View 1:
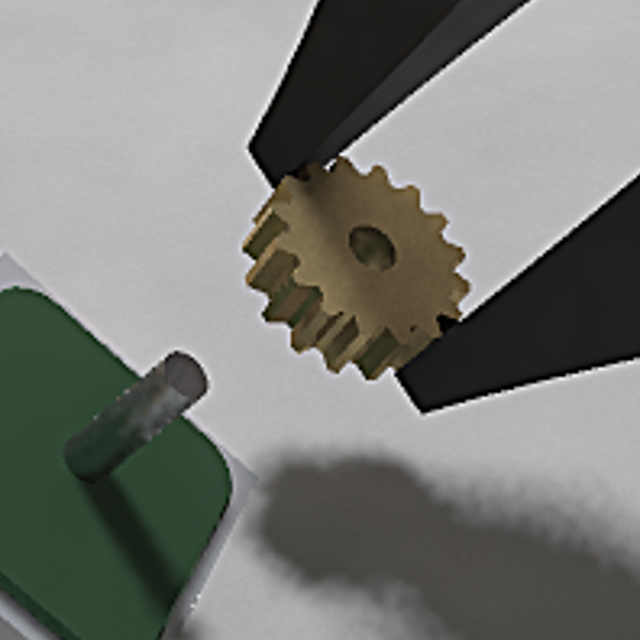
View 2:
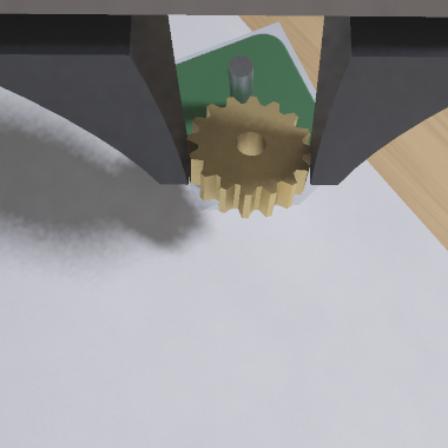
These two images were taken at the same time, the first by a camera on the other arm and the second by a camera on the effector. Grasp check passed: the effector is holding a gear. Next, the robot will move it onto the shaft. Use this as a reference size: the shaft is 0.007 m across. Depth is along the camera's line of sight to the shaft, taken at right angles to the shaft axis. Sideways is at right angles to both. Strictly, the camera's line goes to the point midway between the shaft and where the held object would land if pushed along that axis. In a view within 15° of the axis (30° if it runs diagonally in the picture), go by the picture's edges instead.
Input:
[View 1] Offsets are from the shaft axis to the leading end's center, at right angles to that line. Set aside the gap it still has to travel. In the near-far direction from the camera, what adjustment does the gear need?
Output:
Move it nearer the camera.
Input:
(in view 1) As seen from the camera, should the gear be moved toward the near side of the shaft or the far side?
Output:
near
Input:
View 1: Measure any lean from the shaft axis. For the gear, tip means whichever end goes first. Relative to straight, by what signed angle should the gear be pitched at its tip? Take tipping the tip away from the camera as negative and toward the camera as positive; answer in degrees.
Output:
+10°
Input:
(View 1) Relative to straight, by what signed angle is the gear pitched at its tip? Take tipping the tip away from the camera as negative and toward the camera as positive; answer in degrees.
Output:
-10°
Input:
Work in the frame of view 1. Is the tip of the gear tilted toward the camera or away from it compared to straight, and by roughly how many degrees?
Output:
Away from the camera, 10°
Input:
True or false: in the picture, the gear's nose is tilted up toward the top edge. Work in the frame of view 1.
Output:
False
